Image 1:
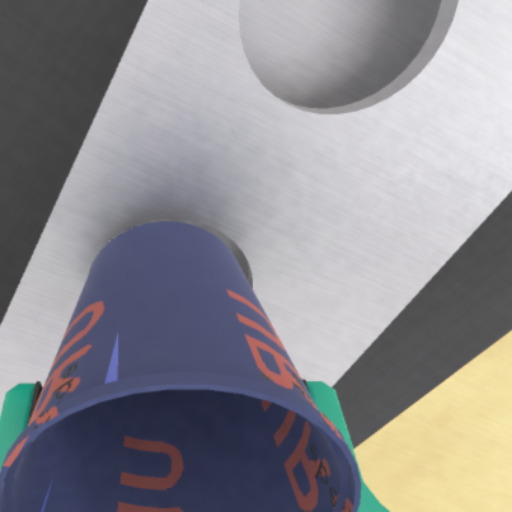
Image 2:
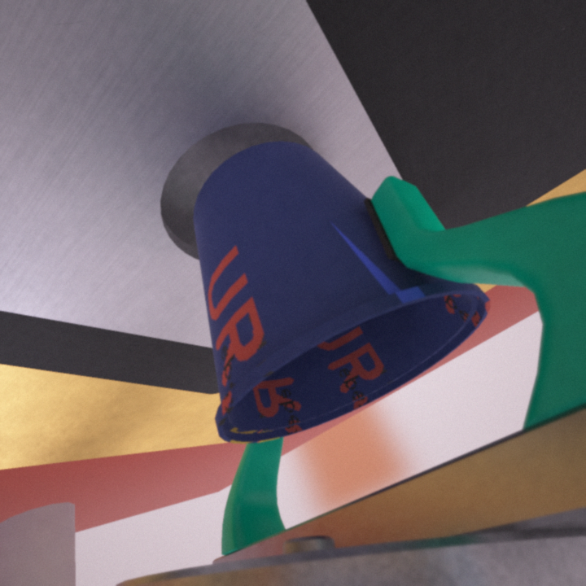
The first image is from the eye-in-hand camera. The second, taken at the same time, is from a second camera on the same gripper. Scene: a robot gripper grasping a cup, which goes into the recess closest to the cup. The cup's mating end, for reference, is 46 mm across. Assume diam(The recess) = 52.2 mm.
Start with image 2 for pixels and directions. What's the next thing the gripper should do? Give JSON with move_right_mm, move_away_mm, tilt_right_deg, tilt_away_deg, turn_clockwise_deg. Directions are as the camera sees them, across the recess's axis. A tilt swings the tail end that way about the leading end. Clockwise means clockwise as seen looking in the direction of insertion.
{"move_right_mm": -4.7, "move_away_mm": -1.9, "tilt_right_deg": 0, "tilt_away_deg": 0, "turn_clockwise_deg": 0}
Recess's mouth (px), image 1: (170, 291)
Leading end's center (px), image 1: (165, 287)
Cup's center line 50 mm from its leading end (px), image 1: (175, 463)
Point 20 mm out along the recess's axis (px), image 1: (173, 340)
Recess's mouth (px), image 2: (248, 207)
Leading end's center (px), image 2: (268, 213)
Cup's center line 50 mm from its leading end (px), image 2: (340, 349)
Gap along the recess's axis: 4.3 mm
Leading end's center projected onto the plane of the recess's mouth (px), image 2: (263, 204)
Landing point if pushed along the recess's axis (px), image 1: (164, 278)
